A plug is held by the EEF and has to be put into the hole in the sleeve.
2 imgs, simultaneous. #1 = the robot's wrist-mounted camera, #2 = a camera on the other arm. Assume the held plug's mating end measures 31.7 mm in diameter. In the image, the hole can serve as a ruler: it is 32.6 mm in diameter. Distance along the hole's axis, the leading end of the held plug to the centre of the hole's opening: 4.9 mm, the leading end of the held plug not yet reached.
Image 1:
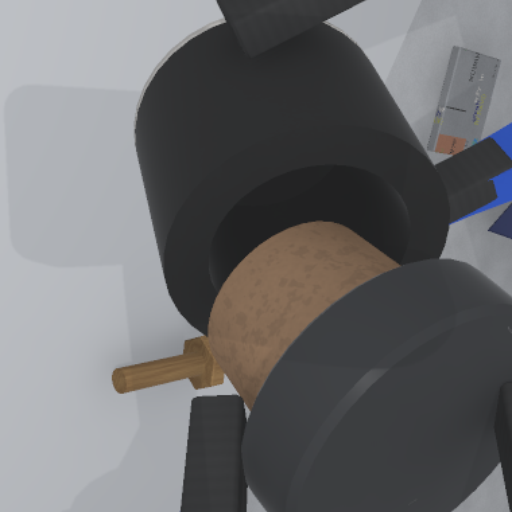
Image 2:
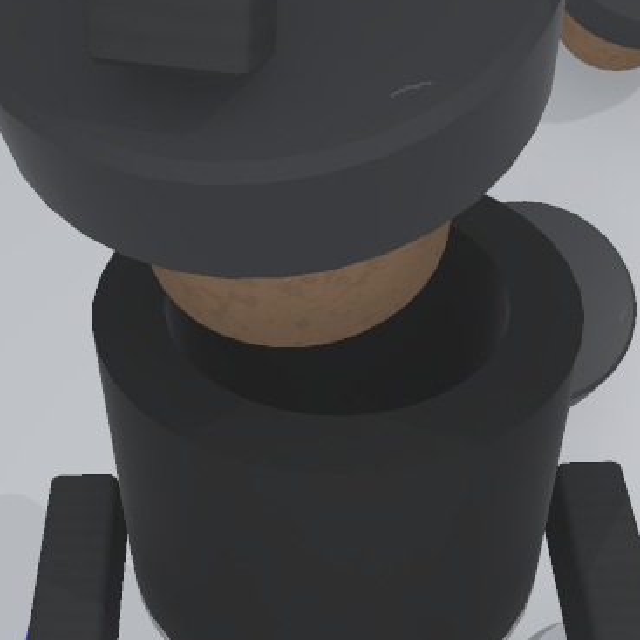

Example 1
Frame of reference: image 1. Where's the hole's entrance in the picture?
[311, 250]
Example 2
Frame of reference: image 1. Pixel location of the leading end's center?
[291, 302]
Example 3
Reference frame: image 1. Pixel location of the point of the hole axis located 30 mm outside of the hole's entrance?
[369, 393]
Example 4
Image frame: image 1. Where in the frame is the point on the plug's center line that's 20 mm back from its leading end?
[367, 380]
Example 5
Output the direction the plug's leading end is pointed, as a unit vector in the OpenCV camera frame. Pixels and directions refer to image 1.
[-0.58, -0.55, 0.61]
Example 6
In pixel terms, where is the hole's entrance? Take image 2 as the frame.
[336, 294]
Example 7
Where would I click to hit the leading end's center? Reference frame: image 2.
[296, 215]
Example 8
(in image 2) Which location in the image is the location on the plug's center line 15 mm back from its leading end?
[280, 109]
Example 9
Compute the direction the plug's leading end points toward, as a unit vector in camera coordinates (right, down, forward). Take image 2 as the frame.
[0.09, 0.48, 0.87]
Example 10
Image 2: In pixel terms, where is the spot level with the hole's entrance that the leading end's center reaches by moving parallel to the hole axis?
[297, 256]
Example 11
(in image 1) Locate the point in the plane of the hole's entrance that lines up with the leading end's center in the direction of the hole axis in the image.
[283, 281]
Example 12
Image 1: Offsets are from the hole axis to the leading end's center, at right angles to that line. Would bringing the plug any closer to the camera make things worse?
No
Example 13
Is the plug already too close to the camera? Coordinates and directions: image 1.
No
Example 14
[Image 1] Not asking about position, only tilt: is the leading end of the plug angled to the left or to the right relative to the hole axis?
left
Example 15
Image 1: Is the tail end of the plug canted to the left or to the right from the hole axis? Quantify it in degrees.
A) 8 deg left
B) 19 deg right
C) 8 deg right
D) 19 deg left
B
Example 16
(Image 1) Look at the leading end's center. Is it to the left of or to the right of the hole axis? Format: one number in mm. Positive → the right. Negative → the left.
-5.9
